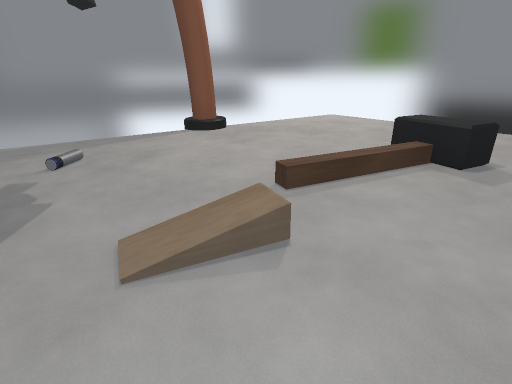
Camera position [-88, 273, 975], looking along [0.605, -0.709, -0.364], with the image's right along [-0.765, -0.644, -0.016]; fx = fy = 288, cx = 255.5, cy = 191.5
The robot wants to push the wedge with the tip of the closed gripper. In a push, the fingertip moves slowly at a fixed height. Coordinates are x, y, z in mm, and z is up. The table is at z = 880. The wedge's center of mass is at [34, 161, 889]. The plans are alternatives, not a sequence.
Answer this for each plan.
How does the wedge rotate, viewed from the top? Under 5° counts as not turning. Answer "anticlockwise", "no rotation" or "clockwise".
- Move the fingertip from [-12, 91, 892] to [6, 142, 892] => clockwise
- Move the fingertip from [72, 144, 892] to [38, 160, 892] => no rotation
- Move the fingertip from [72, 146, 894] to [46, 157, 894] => no rotation
